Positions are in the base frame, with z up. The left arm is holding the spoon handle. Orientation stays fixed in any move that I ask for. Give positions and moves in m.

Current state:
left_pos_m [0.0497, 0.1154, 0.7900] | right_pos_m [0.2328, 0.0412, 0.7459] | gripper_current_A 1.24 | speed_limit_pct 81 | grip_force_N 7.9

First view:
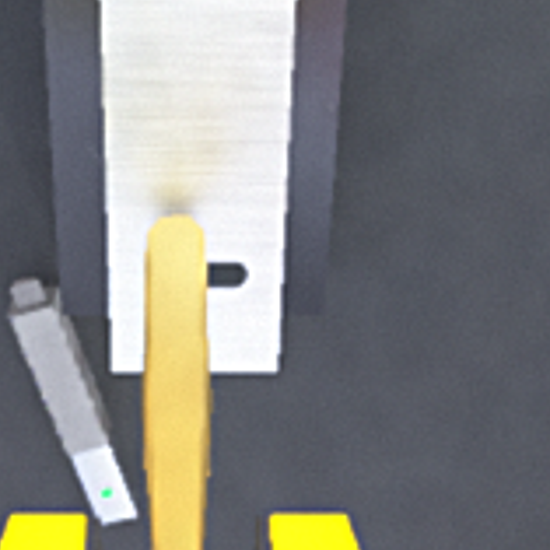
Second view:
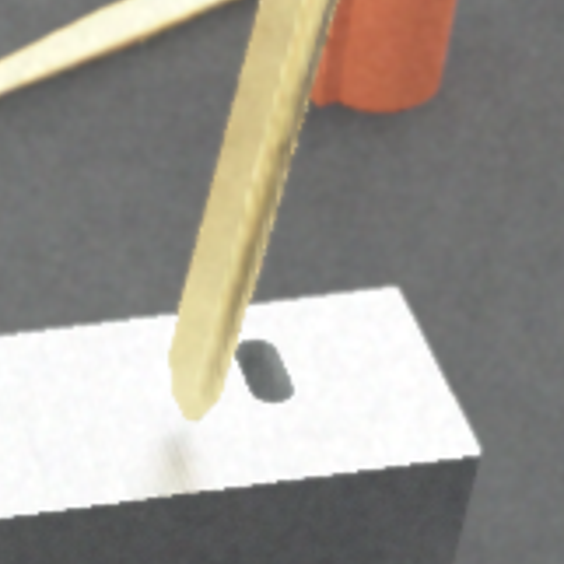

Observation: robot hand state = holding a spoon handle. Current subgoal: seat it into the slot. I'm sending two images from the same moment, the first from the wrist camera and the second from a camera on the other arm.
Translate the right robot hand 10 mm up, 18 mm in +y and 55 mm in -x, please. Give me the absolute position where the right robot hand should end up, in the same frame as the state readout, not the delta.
[0.1778, 0.0592, 0.7559]
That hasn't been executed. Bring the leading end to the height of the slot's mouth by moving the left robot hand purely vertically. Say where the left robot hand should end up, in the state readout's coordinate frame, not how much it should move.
[0.0497, 0.1154, 0.7876]
